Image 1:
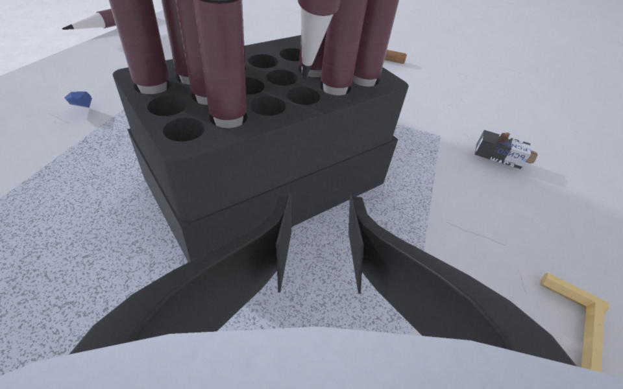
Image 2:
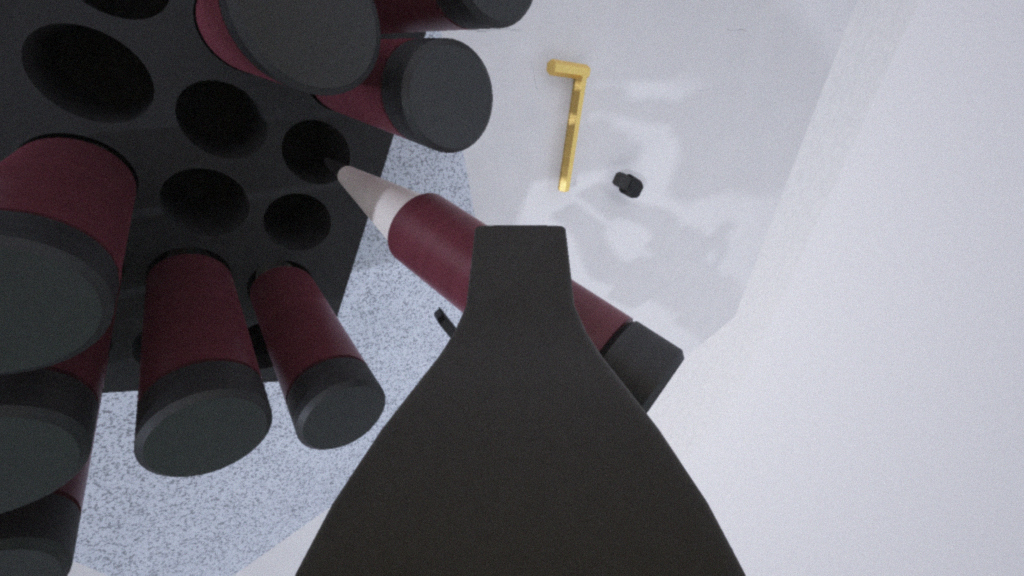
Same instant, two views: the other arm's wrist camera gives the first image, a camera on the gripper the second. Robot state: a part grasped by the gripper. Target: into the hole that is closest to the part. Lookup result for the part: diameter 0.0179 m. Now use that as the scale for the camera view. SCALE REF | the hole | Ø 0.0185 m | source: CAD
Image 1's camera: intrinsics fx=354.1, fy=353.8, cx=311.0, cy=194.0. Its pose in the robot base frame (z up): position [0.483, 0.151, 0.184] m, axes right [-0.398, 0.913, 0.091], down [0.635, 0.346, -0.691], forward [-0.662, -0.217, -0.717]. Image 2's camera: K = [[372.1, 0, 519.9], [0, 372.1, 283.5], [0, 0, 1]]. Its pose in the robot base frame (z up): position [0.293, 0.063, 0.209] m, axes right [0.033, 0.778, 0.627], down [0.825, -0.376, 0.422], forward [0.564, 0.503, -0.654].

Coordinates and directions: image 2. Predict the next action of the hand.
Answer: Swing the part's rear end 10° left and 12° up in the image, pivoting on its leading end. Then push it straight in.
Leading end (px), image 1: (304, 78)
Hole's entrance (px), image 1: (303, 95)
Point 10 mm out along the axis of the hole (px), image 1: (304, 78)
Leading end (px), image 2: (326, 160)
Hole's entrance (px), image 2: (317, 153)
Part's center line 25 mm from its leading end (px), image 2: (378, 198)
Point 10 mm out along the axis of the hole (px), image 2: (327, 160)
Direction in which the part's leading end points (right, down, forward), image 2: [-0.74, -0.52, 0.43]
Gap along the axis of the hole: 10 mm
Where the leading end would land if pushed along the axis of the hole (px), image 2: (316, 153)
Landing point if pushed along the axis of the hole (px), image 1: (302, 95)
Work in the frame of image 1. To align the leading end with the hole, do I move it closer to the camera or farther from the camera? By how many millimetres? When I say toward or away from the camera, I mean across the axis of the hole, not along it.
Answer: 0 mm
